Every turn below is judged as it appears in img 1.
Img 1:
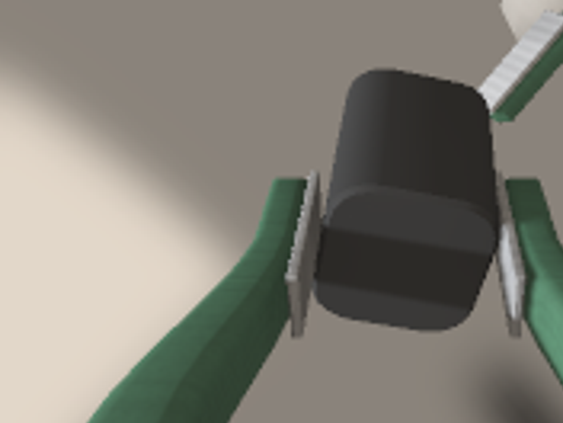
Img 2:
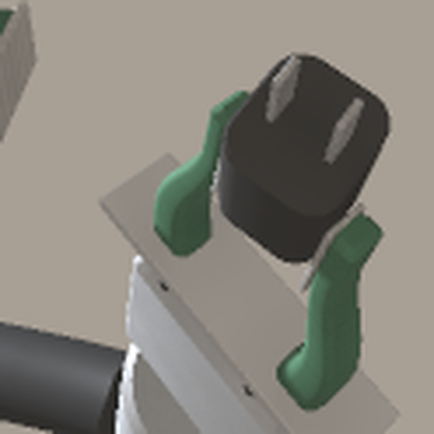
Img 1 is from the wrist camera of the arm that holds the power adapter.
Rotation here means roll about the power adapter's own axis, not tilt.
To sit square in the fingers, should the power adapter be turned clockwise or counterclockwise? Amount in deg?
Counterclockwise, 12 degrees
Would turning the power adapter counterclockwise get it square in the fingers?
Yes
